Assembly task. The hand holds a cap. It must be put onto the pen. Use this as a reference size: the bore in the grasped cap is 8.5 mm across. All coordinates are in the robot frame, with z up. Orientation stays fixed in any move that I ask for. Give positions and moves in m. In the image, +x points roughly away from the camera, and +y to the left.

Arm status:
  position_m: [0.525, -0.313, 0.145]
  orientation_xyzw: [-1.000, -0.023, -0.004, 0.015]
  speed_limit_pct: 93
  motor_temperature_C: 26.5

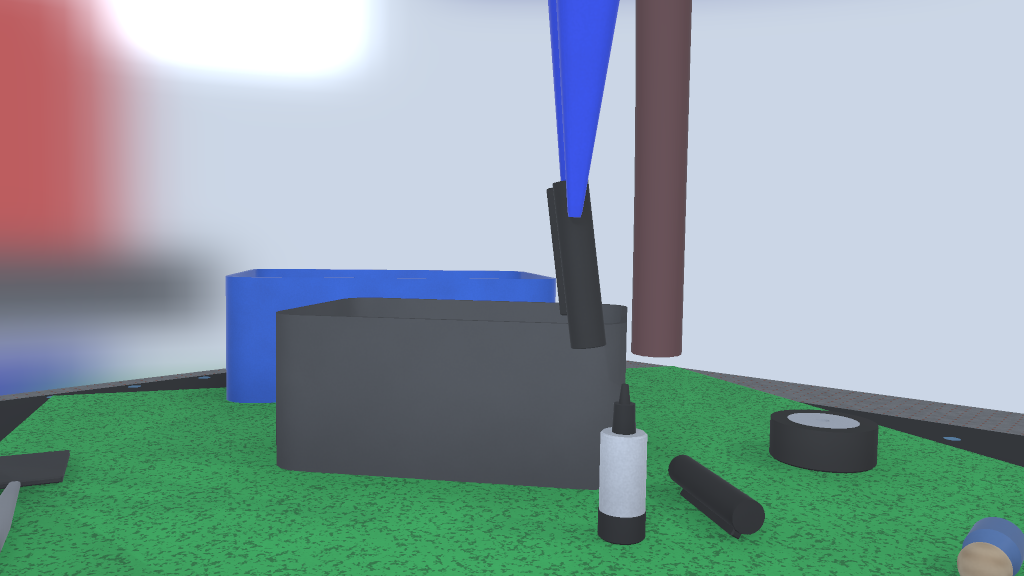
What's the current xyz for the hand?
[0.525, -0.313, 0.145]
